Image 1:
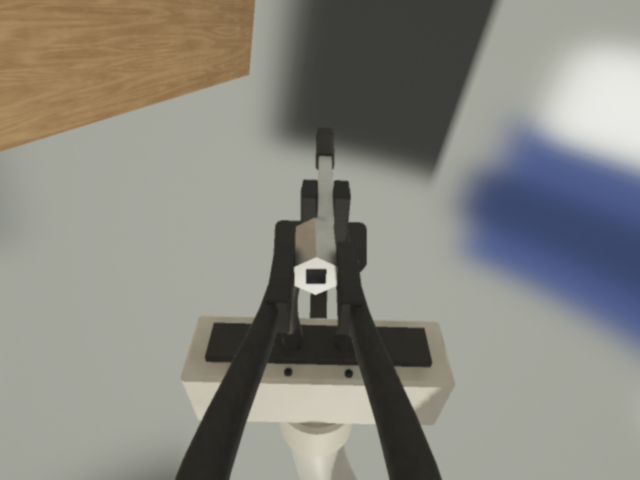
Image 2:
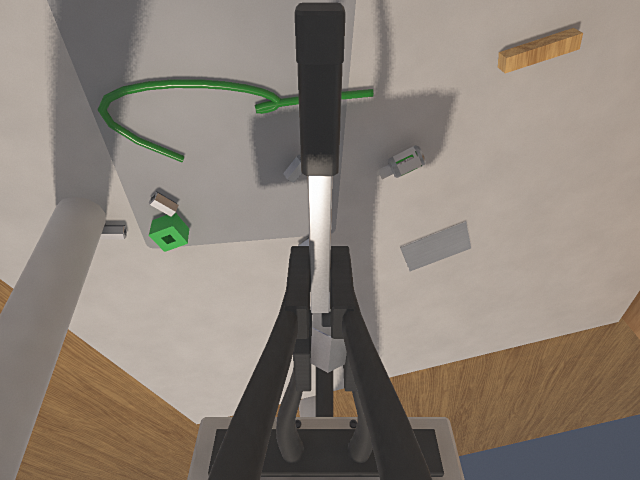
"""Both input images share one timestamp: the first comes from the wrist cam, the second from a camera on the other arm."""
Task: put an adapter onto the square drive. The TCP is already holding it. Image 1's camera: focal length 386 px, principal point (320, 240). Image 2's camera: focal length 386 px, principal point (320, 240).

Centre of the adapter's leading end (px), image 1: (314, 235)
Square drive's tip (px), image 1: (325, 223)
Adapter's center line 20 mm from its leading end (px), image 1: (315, 270)
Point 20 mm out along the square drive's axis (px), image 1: (325, 256)
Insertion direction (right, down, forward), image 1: [0.01, -0.58, 0.81]
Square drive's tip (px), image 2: (319, 305)
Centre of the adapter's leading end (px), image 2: (331, 319)
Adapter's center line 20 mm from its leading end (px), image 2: (328, 350)
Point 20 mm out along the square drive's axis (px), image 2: (319, 339)
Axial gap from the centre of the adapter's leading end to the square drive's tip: 6 mm
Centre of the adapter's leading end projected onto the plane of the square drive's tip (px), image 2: (331, 308)
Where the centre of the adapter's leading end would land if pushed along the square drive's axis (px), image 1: (314, 225)
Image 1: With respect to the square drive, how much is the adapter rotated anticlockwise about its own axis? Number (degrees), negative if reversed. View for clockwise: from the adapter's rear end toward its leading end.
0
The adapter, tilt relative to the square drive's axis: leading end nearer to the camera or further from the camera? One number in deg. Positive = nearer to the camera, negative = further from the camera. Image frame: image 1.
0
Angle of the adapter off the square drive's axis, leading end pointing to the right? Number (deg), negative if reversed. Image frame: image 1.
-2
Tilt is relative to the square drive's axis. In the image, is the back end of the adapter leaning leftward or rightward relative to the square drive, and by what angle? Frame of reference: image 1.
Rightward, 2°
